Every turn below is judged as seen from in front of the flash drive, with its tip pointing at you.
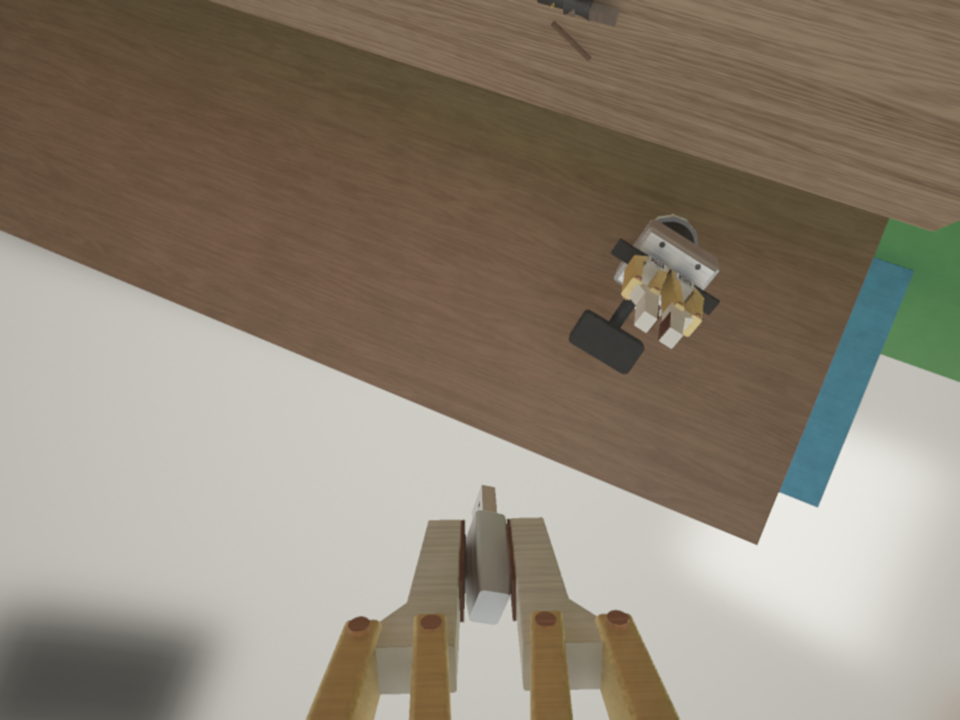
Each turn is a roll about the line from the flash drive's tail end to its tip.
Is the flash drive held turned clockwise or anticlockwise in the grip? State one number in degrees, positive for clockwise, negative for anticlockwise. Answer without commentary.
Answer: -16.9
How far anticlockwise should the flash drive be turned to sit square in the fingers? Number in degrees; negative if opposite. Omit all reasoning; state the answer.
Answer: -16.9
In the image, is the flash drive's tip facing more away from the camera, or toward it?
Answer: away
